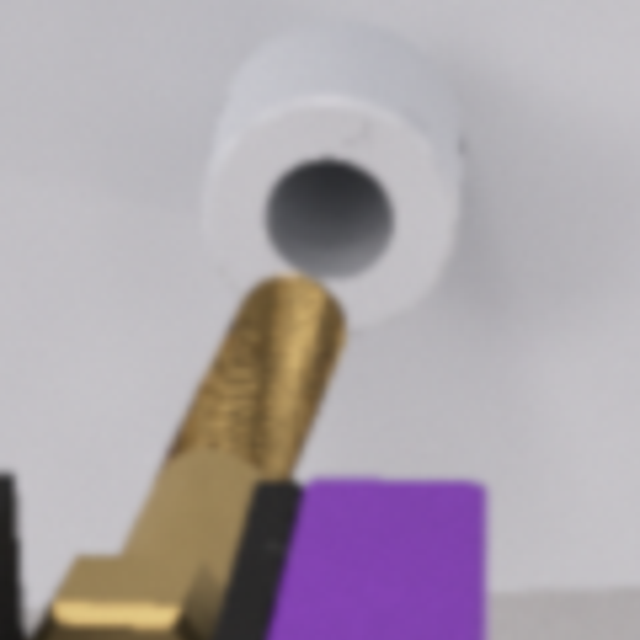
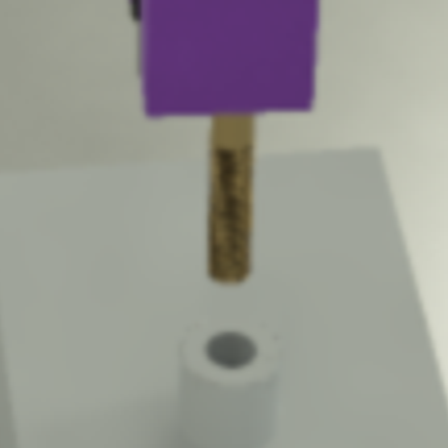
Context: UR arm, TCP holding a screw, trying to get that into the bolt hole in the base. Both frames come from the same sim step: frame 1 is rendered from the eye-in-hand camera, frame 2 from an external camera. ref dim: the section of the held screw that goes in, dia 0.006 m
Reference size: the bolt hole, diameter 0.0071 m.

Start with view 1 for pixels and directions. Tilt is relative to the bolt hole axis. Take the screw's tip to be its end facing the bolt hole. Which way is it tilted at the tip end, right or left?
right
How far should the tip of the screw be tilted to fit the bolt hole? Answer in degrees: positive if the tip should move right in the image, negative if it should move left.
-6°
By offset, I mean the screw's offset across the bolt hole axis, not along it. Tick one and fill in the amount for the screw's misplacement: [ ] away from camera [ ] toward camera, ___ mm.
Away from camera, 1 mm
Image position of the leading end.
[292, 324]
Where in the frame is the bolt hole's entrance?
[329, 219]
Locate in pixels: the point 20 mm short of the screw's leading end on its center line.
[221, 484]
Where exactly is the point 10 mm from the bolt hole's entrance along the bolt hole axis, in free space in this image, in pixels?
[319, 288]
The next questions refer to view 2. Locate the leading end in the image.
[228, 272]
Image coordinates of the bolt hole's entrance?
[231, 350]
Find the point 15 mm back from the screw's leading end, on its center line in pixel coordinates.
[231, 182]
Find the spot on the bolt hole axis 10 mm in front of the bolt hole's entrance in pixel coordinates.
[233, 297]
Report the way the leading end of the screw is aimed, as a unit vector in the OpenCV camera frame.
[0.03, 0.84, 0.55]
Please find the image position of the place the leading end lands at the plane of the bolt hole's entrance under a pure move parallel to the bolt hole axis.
[225, 344]
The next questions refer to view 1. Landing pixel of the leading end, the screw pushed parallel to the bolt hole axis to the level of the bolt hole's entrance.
[308, 230]
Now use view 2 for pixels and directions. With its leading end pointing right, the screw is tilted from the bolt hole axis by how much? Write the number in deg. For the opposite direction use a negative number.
+1
